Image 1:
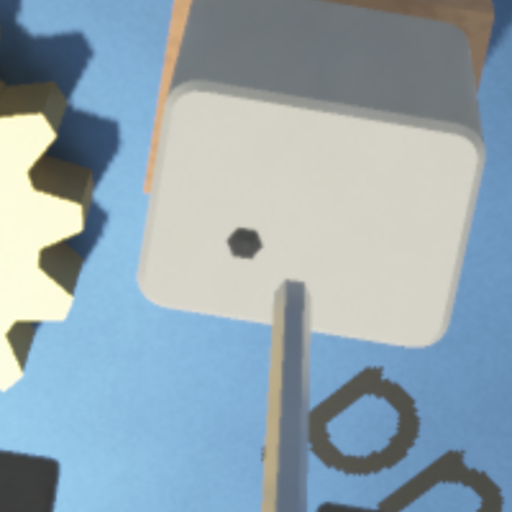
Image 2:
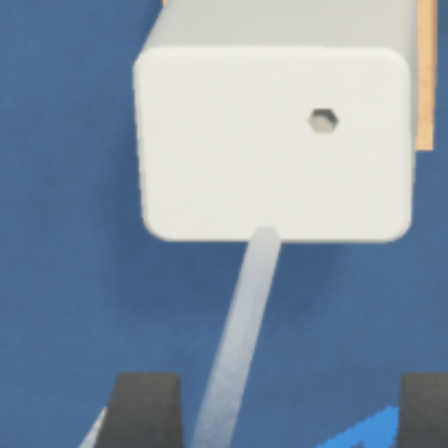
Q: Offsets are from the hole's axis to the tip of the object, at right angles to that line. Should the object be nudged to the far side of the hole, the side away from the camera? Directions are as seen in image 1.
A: Yes

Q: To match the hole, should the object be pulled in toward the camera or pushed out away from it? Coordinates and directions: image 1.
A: Pushed out

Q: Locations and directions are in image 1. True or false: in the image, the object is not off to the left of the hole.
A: True
